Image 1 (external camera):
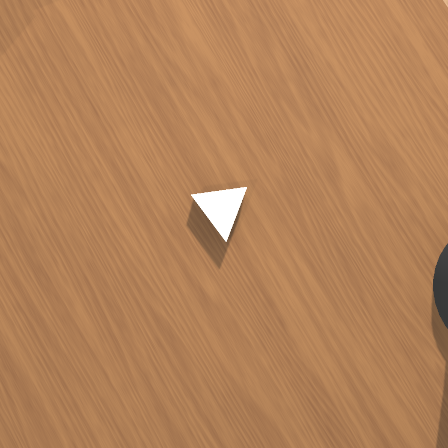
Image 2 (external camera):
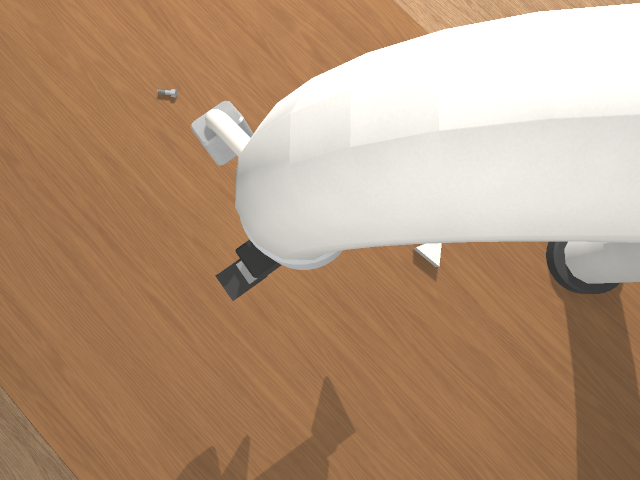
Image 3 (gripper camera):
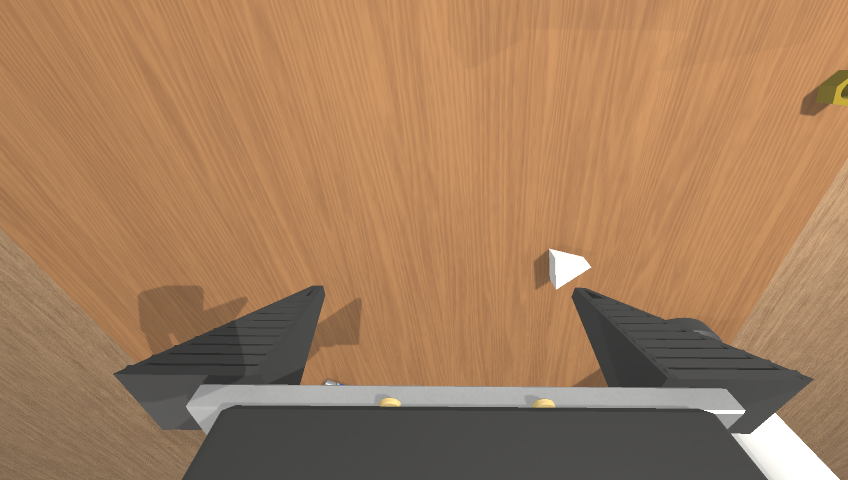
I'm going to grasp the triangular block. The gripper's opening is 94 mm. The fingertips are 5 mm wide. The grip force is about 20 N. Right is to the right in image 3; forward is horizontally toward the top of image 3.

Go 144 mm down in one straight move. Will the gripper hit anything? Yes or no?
Yes
